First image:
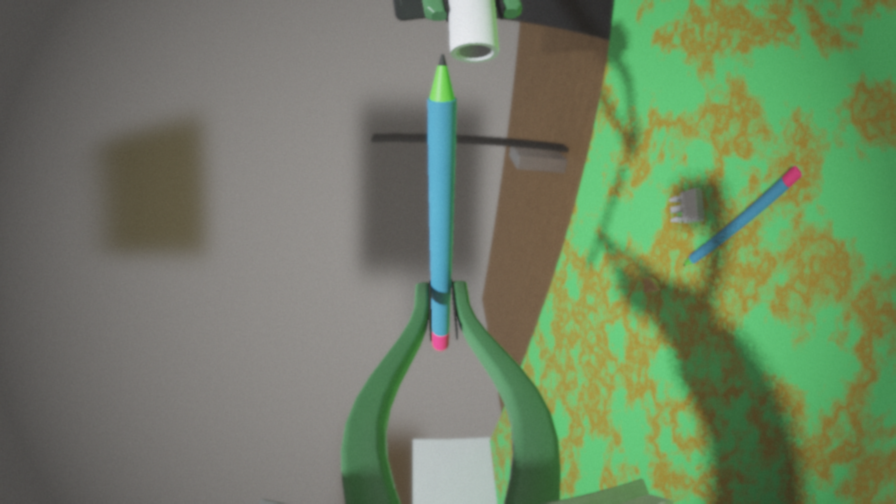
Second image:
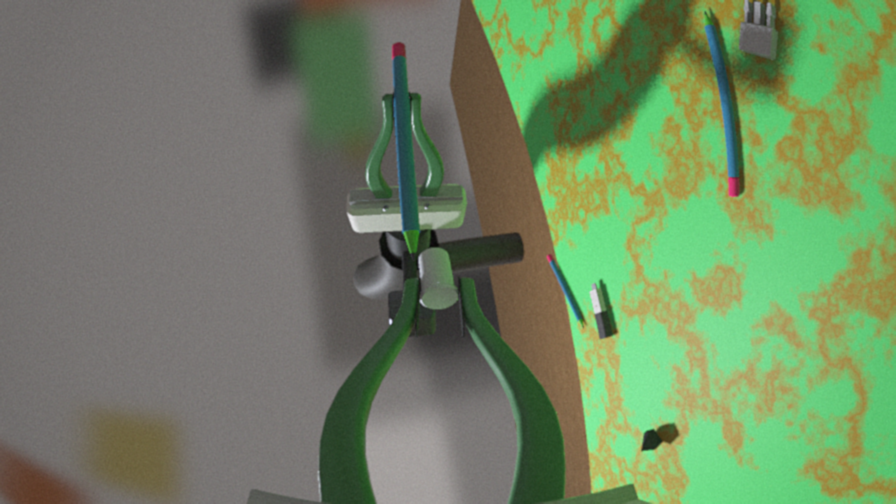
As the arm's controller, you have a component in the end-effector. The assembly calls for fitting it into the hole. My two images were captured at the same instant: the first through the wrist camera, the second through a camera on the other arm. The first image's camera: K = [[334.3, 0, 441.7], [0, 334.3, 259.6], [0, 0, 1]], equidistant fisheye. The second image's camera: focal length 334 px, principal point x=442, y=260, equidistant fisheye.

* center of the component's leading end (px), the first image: x=442, y=54
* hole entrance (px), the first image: x=474, y=53
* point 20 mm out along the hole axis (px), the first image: x=477, y=114
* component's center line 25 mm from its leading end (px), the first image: x=442, y=131
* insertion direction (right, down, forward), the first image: [-0.02, -0.99, -0.16]
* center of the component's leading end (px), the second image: x=413, y=260
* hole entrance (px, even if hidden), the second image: x=433, y=258
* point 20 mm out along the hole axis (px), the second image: x=429, y=230
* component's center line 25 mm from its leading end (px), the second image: x=409, y=210
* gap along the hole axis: 1 mm
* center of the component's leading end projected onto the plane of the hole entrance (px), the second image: x=414, y=262
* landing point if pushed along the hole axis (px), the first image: x=442, y=50

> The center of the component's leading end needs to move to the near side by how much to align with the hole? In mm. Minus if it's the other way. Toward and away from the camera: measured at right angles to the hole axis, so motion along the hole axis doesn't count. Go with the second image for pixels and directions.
1

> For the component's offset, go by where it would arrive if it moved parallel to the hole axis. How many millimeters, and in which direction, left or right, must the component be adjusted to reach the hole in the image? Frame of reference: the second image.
10 mm, right

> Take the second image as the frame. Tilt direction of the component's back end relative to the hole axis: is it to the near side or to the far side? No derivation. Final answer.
near side

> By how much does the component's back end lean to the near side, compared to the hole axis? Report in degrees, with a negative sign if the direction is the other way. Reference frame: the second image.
33.1

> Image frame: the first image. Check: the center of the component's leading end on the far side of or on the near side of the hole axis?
near side

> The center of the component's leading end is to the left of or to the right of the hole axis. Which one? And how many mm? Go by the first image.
9 mm left

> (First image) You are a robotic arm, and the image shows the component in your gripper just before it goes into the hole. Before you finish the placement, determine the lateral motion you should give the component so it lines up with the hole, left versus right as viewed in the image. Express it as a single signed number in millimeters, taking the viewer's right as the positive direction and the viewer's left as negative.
+9 mm
